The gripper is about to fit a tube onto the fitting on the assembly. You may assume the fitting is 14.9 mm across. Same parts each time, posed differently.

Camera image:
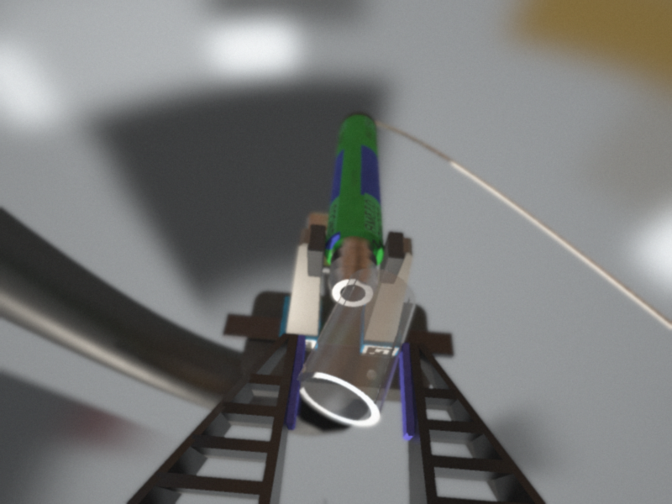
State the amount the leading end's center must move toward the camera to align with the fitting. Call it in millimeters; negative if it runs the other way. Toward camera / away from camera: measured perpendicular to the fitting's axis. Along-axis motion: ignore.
-5

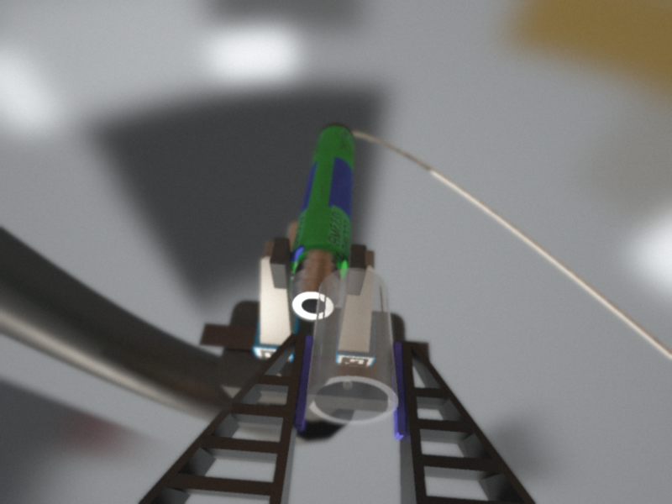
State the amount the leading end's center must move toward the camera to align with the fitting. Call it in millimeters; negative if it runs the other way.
-9

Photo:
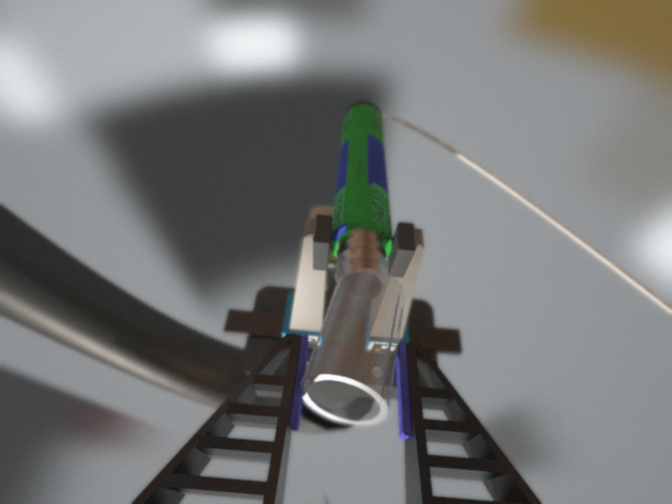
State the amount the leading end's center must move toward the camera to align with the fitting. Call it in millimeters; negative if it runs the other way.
0

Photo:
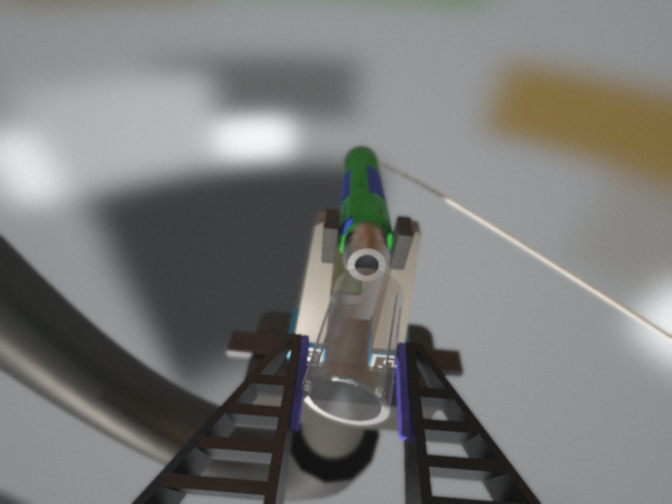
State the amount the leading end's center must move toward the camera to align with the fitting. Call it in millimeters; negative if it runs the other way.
0
